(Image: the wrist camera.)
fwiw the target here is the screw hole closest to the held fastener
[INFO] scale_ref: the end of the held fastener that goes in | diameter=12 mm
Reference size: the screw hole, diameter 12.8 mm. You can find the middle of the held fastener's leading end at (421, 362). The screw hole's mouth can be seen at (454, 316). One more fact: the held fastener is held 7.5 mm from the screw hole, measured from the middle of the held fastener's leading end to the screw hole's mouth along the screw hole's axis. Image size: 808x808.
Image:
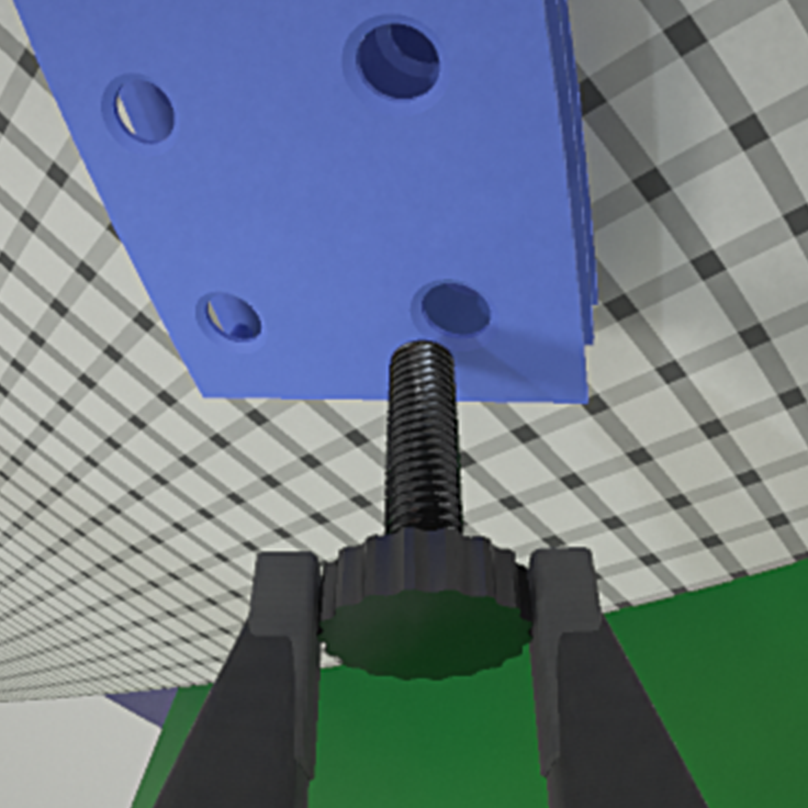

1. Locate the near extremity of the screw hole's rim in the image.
(463, 290)
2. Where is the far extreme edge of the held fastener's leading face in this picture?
(414, 384)
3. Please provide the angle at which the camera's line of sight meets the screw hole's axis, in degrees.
40.6 degrees
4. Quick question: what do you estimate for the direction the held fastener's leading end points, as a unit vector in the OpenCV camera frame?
[-0.02, -0.74, 0.67]
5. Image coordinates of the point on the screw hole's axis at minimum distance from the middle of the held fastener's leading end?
(445, 343)
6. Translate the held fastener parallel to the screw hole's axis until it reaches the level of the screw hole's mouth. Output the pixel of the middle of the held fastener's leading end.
(431, 335)
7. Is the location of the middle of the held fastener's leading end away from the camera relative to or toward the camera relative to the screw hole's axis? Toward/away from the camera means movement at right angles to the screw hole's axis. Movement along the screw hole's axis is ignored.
away
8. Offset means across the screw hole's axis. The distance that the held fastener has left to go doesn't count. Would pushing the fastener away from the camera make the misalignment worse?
Yes
